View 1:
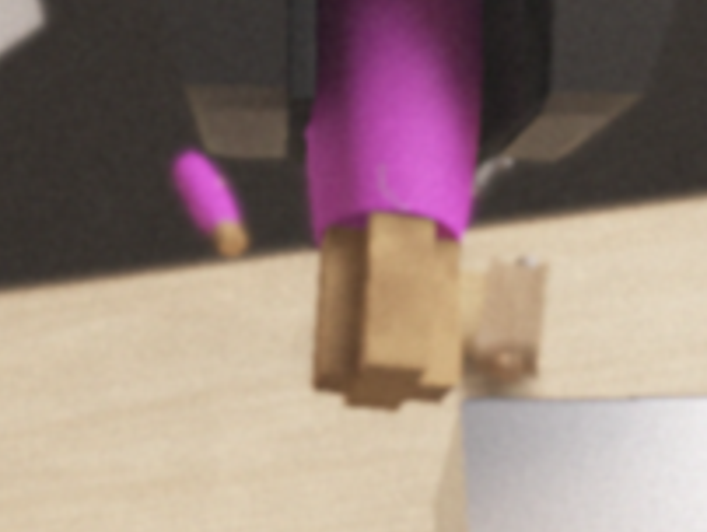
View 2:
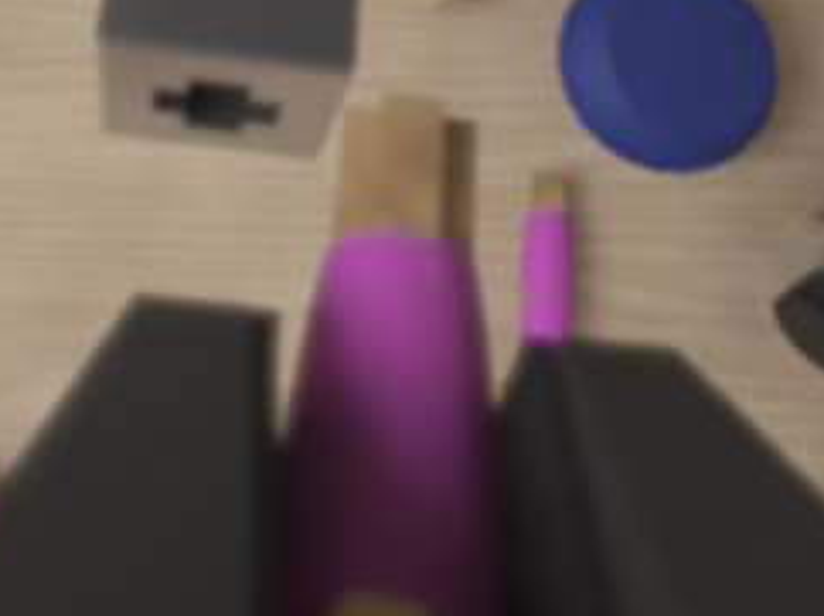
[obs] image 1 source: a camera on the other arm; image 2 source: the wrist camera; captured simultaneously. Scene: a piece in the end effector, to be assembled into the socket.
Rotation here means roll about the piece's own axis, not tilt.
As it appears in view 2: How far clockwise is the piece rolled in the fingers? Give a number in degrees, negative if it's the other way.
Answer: -7
